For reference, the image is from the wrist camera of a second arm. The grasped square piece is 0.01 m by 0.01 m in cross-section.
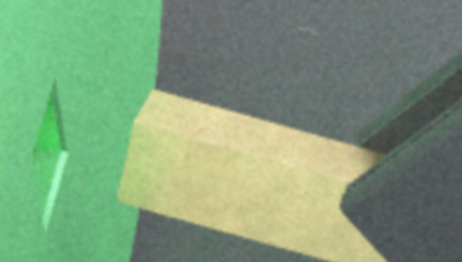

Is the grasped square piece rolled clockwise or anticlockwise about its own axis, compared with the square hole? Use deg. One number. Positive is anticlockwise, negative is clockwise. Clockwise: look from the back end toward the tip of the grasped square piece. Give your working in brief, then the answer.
Across its tip, its midline runs from [126, 183] to [143, 105]
Matched to the square hole, that would run from [130, 173] to [139, 115]
So it's rolled about 23° clockwise
=> -23
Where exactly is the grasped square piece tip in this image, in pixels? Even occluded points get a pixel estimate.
[134, 144]
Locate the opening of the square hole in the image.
[50, 154]
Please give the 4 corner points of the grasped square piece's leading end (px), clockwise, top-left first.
[152, 89], [135, 165], [116, 201], [133, 122]
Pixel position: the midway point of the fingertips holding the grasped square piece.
[410, 236]
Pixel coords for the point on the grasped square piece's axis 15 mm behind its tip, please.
[261, 180]
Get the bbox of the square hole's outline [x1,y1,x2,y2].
[33, 83, 66, 224]
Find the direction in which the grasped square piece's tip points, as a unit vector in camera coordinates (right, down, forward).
[-0.96, -0.27, -0.01]
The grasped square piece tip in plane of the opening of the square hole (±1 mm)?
no
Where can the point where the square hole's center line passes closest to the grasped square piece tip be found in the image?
[132, 160]
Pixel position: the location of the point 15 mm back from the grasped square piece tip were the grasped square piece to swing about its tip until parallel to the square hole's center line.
[265, 154]
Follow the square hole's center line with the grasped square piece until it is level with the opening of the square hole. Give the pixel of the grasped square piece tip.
[52, 138]
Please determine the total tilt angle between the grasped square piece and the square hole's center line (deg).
12
